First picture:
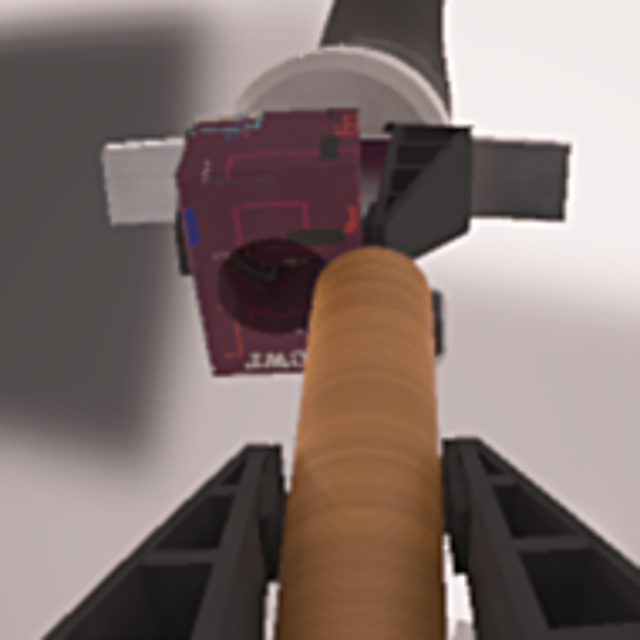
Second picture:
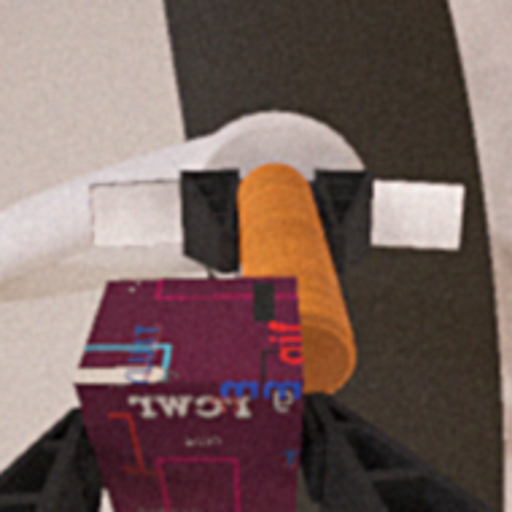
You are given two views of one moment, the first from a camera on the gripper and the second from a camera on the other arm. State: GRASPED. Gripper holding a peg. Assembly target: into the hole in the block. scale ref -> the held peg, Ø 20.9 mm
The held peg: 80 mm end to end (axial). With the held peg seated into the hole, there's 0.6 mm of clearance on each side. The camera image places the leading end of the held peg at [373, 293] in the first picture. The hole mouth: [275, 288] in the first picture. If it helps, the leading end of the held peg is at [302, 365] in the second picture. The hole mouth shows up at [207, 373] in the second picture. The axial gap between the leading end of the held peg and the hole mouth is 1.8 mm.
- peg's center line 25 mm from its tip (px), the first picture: [369, 382]
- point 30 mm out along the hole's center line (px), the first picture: [263, 402]
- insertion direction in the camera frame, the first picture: [-0.06, -0.76, 0.65]
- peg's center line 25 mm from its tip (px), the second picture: [291, 293]
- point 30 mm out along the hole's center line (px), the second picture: [216, 284]
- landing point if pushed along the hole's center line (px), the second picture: [302, 371]
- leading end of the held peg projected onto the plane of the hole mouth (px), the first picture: [372, 287]
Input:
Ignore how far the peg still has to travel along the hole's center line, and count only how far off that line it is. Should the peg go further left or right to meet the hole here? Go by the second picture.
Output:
left
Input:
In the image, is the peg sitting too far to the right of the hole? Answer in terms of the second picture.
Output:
Yes
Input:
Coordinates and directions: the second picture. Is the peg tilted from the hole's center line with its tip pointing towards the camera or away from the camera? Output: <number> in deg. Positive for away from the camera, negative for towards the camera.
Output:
-2
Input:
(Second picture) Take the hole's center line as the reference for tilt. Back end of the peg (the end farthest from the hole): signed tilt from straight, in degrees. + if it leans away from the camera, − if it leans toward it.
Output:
2°
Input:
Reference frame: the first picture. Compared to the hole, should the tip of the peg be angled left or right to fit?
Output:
Left.
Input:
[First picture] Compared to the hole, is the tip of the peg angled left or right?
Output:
Right.
